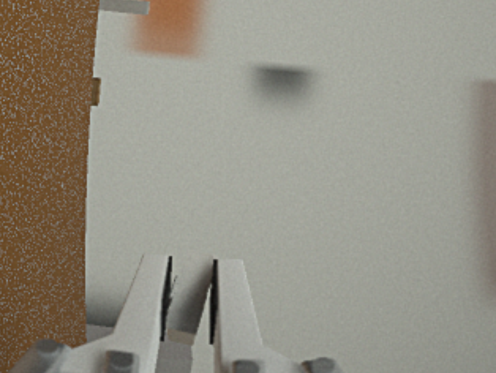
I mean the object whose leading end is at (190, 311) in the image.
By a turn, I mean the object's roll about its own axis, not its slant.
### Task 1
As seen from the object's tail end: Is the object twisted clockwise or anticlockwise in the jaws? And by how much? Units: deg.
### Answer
clockwise, 11 degrees
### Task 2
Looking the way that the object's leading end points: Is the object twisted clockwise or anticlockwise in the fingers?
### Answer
clockwise
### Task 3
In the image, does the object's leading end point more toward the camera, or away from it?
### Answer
away
